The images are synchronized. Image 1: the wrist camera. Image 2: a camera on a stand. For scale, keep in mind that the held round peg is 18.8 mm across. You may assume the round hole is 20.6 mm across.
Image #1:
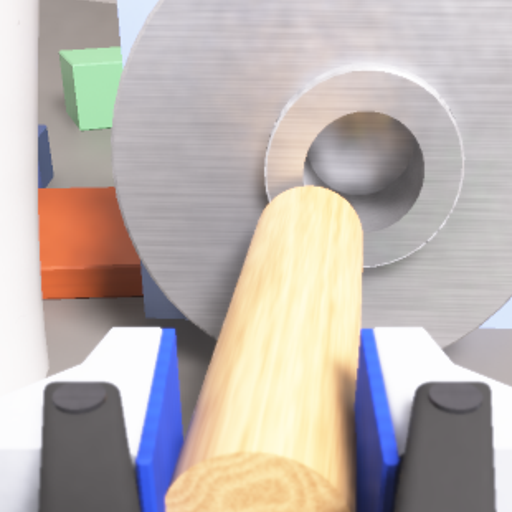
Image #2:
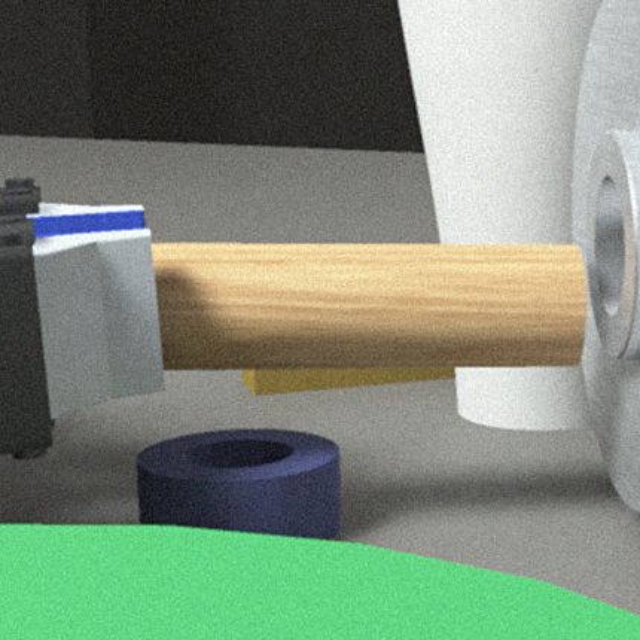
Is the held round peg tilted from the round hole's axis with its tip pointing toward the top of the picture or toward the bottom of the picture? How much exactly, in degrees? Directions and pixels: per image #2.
down, 2°

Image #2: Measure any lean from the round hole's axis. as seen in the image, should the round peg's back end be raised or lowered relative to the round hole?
it should be lowered.

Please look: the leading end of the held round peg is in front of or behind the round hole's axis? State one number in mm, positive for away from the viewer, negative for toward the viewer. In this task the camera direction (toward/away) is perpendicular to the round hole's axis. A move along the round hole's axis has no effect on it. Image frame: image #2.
11

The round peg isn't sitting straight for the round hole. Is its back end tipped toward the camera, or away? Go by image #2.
Away

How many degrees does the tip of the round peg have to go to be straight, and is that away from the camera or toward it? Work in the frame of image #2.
2°, away from the camera
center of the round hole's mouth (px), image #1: (363, 174)
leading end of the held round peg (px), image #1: (308, 240)
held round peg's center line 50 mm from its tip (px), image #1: (284, 375)
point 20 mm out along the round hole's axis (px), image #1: (367, 215)
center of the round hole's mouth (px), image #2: (609, 245)
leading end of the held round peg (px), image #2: (575, 305)
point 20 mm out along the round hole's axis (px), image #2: (475, 249)
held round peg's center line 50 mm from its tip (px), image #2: (244, 307)
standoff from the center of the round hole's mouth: 3 mm
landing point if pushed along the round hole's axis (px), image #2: (596, 304)
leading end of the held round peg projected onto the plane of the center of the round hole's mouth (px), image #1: (309, 233)

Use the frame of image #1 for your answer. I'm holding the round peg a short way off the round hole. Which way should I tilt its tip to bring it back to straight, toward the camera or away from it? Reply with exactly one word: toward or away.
toward

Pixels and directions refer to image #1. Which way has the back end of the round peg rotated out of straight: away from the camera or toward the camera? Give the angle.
Toward the camera, 2°
